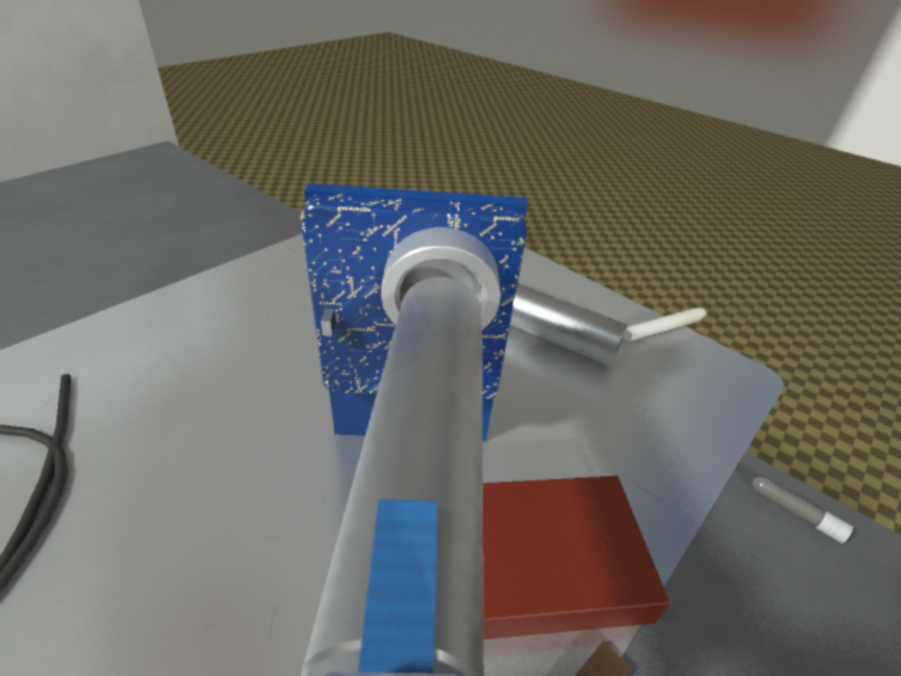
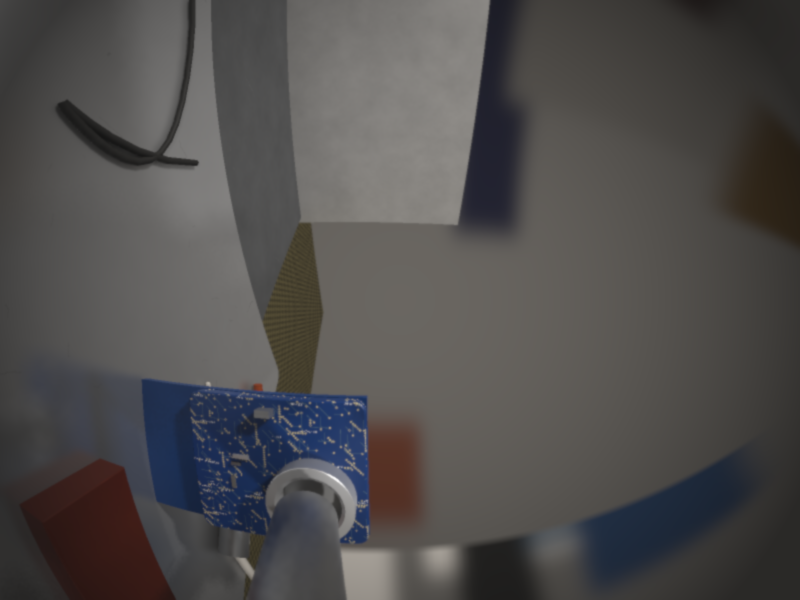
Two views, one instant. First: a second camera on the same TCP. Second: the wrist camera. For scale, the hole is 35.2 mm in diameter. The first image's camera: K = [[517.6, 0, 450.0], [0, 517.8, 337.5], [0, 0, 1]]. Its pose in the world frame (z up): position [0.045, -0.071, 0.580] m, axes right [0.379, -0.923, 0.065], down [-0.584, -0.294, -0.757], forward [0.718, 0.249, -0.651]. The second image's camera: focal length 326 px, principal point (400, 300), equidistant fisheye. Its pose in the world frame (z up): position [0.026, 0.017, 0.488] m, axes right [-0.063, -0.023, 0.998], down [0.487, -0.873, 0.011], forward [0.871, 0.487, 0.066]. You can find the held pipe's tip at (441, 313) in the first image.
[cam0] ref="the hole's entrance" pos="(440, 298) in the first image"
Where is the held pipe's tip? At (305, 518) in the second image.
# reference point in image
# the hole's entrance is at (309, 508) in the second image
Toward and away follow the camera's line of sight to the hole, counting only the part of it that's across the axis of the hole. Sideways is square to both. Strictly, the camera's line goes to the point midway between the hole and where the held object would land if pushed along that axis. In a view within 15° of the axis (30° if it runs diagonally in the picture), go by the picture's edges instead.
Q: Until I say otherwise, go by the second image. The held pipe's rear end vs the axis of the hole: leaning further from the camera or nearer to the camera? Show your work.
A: If it were straight, the held pipe would be seen about 34° from end-on
It's seen about 29° from end-on
Its rear end leans 34 - 29 = 5° nearer to the camera, so its tip points further from the camera
Answer: Nearer
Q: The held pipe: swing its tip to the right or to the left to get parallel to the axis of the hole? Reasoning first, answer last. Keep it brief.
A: Tip at (305, 518)
50 mm back along its center line: (300, 574)
If it were straight, that would be at (281, 577)
The difference has a component of 15.9 px to the right
At about 2.68 px/mm, that's 15.9 / 2.68 = 5.9 mm
Its rear end leans asin(5.9 / 50) = 7° that way, so its tip points to the left
Answer: Right
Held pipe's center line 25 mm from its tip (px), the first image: (436, 347)
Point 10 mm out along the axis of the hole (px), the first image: (440, 313)
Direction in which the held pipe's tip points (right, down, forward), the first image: [0.05, -0.53, 0.85]
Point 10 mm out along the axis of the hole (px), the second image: (305, 517)
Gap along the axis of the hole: 10.3 mm
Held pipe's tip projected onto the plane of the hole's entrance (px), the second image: (309, 509)
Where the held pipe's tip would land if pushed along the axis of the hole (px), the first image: (441, 298)
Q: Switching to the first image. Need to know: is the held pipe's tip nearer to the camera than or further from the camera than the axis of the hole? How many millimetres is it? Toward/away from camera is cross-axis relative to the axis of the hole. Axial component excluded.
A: 0.0 mm
